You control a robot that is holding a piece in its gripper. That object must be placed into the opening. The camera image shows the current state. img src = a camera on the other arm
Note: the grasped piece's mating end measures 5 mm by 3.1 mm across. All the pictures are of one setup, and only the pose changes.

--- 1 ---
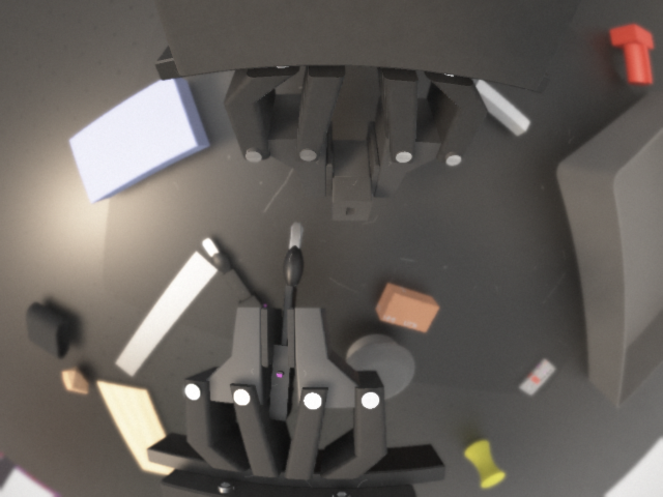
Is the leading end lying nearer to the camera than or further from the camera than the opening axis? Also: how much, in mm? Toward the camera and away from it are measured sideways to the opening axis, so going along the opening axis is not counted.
further, 1 mm

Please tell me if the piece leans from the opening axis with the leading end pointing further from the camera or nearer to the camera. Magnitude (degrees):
nearer, 7°
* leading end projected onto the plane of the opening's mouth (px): (298, 212)

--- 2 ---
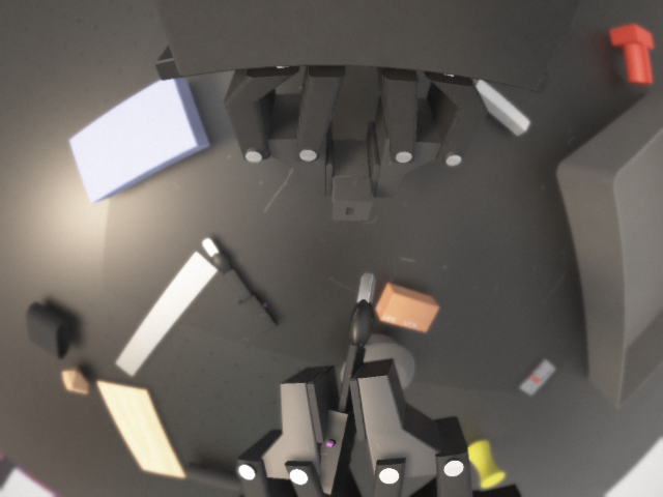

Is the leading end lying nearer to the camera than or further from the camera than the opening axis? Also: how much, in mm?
nearer, 5 mm

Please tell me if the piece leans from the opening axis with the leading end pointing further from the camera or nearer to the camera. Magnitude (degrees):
further, 1°
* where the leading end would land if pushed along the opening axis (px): (366, 203)

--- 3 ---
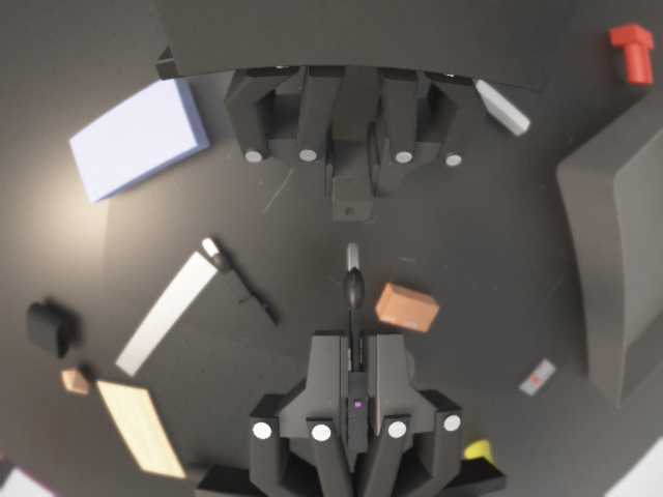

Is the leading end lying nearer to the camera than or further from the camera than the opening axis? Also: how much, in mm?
0 mm

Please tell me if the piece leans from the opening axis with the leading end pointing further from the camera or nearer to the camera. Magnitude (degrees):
0°
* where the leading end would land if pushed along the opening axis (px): (351, 211)

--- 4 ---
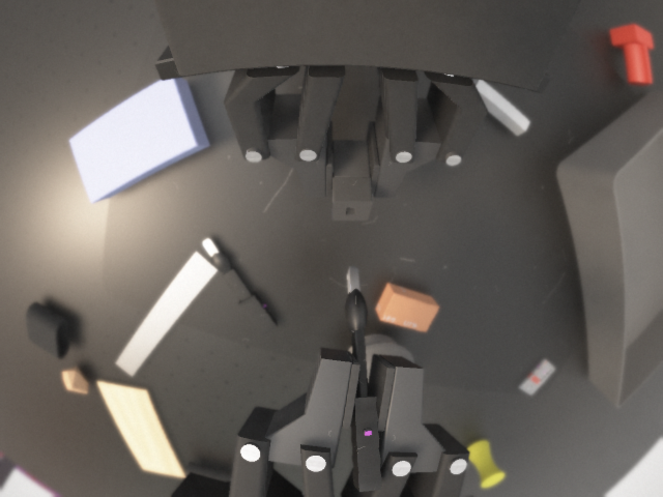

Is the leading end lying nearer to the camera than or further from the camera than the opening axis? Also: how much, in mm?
nearer, 1 mm

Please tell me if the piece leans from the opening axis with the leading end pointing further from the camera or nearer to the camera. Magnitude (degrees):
further, 13°
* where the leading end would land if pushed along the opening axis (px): (350, 209)
